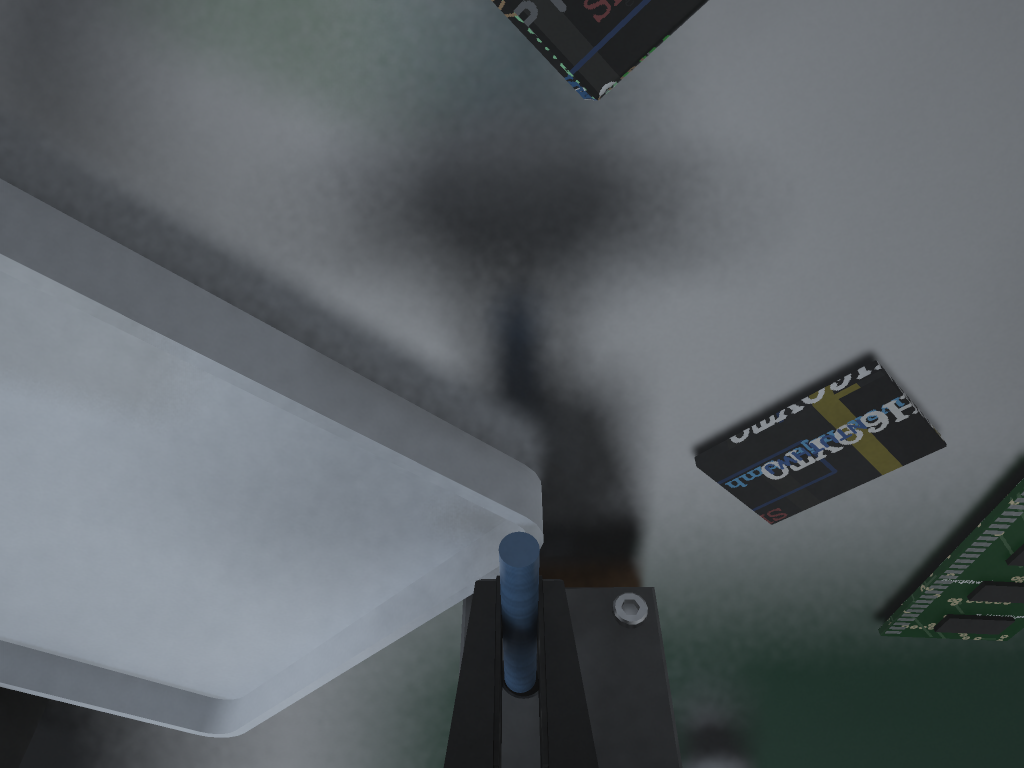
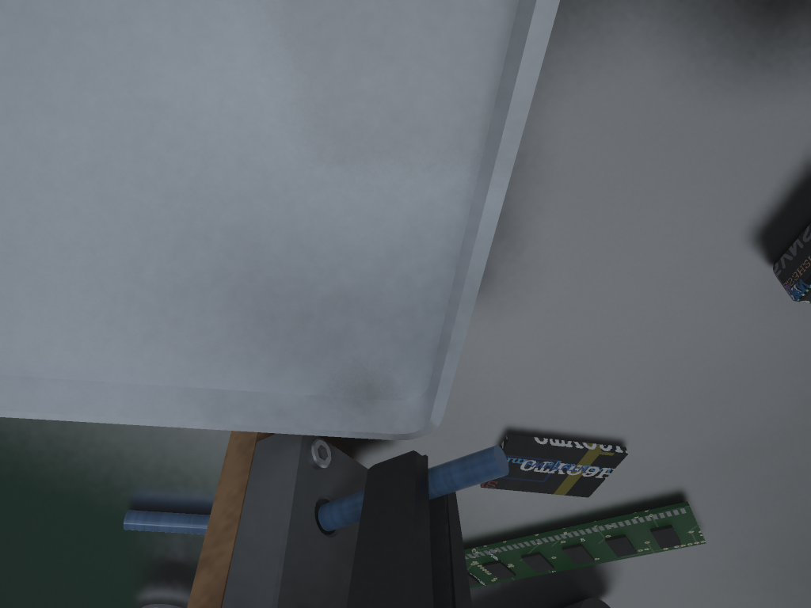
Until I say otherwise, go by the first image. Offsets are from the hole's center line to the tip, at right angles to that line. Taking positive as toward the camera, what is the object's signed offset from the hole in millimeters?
+0.6 mm
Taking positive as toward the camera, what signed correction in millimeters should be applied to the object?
-0.6 mm
